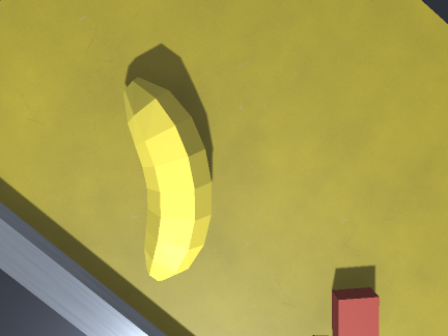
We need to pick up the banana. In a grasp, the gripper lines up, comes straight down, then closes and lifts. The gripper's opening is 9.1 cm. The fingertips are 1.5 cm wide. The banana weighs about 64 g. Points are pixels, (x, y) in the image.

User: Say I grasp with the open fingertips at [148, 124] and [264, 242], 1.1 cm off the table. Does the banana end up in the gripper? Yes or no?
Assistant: No
